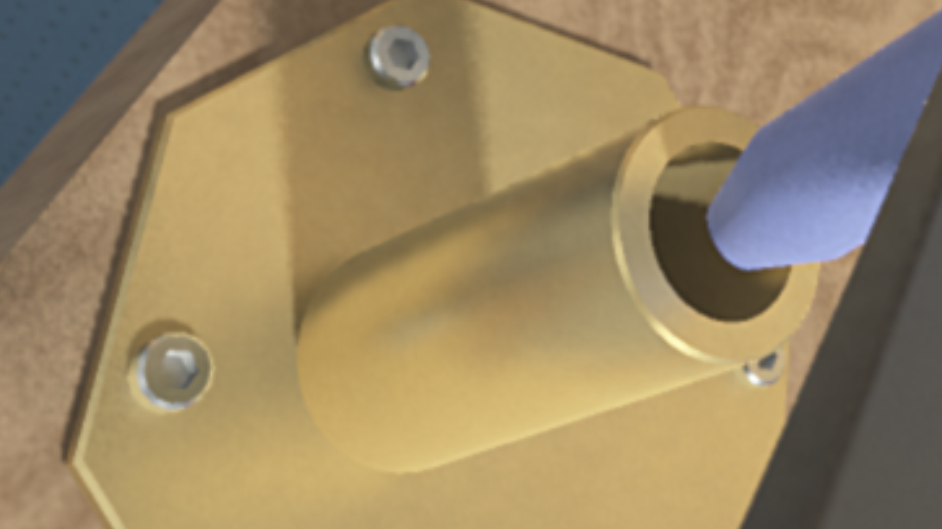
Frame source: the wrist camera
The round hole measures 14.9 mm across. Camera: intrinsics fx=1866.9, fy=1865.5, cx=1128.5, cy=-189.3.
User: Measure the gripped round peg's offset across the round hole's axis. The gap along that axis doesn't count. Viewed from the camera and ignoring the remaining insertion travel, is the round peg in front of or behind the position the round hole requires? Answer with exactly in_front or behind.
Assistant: in_front
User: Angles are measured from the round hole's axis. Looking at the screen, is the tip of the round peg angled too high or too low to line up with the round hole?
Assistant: Too low
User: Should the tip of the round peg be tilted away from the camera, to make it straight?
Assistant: Yes
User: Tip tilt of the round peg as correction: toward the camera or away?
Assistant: As correction, the tip should be tilted 13° away from the camera.
